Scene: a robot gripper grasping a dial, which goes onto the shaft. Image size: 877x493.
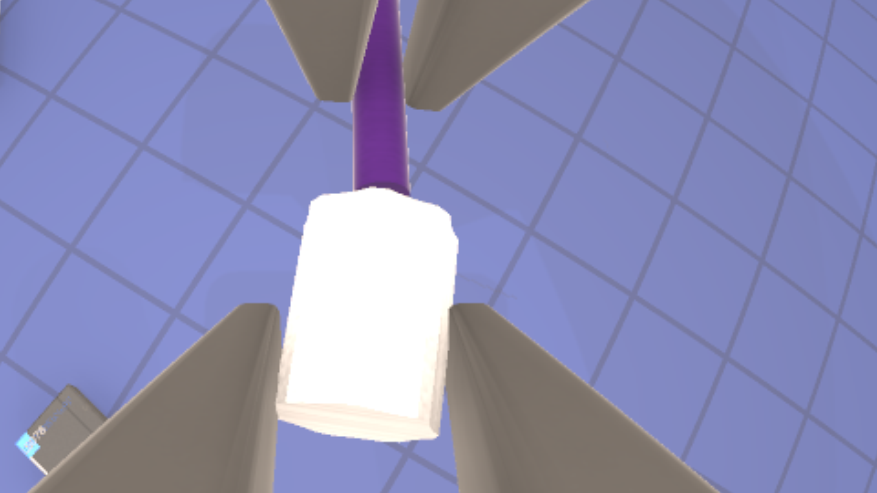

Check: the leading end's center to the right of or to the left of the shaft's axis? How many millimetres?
0.1 mm left
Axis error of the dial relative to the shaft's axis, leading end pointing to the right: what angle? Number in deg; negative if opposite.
+8
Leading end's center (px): (381, 225)
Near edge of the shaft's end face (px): (381, 181)
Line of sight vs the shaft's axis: 61°
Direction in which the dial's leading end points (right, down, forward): [0.14, -0.94, 0.32]
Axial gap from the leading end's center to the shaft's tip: 3.5 mm
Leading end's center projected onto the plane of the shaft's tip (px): (380, 195)
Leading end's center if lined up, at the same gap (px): (382, 225)
